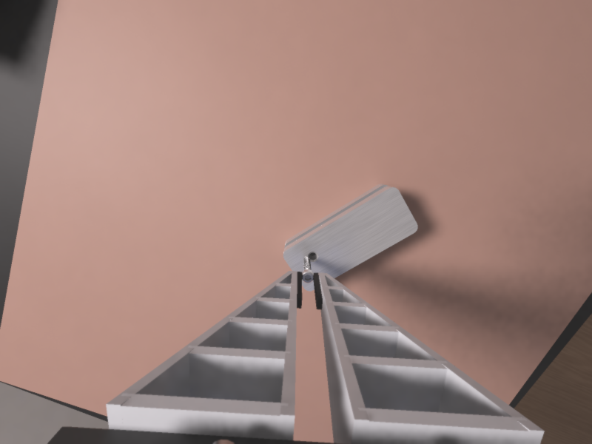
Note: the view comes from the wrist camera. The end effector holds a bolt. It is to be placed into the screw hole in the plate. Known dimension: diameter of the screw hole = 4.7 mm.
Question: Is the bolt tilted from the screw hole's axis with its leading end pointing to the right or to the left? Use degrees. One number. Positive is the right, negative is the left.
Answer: 0
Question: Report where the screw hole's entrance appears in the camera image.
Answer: (313, 256)
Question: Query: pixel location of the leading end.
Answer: (306, 259)
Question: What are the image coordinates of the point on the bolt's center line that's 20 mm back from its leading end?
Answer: (307, 274)
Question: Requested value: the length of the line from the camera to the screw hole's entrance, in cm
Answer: 16.2 cm
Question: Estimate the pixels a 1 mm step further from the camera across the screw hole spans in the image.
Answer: 1.6
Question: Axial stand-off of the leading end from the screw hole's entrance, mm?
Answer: 2.5 mm
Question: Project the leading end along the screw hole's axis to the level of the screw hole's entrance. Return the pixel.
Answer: (306, 257)
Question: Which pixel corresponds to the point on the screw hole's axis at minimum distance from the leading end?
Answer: (313, 258)
